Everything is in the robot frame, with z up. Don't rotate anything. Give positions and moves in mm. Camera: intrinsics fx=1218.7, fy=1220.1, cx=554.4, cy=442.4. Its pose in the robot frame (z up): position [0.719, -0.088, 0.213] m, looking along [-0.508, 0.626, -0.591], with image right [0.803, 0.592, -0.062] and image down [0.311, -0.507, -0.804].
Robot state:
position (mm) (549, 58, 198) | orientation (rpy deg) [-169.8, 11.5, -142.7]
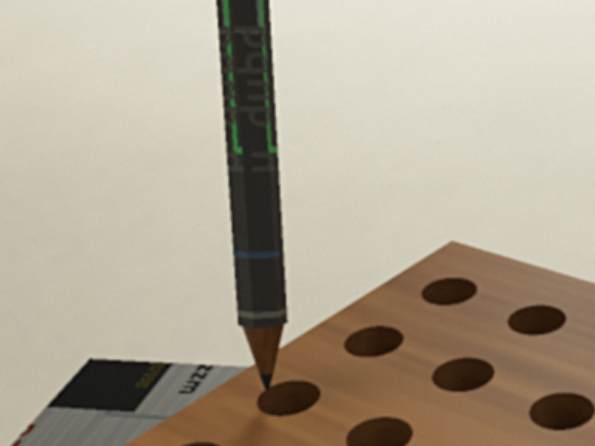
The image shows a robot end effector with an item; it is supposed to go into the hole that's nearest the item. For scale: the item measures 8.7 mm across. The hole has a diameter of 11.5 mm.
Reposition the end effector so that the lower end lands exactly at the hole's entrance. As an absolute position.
(552, 60, 196)

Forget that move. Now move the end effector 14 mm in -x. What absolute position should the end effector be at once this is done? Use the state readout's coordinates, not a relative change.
(535, 58, 198)
